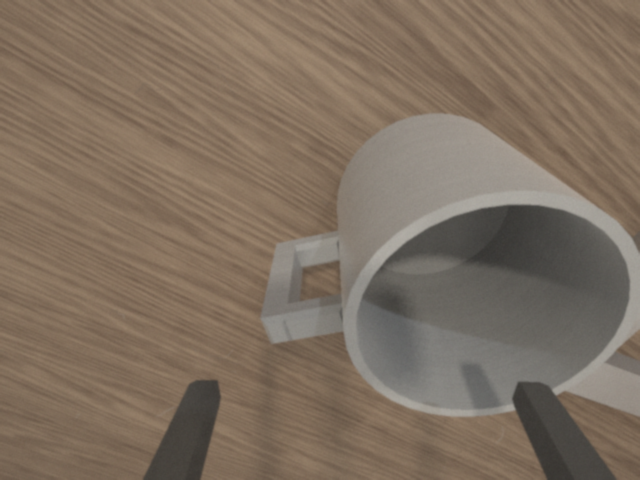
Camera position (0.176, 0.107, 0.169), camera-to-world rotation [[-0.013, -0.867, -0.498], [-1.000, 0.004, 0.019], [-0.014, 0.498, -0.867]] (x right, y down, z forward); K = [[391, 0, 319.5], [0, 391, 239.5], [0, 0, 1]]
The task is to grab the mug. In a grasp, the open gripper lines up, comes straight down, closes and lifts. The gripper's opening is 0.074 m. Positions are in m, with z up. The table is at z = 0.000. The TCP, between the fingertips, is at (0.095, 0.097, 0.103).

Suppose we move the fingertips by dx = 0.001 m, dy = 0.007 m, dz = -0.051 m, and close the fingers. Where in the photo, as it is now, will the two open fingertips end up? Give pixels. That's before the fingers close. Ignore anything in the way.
(234, 272) and (438, 272)

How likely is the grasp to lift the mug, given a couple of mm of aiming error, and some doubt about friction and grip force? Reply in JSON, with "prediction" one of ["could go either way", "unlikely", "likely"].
{"prediction": "likely"}
